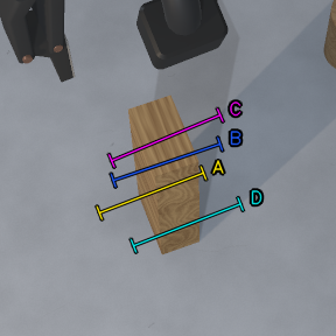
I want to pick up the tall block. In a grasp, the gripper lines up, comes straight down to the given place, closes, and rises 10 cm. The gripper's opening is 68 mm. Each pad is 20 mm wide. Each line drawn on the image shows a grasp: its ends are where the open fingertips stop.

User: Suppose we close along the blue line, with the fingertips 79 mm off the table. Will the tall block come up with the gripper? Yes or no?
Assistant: Yes
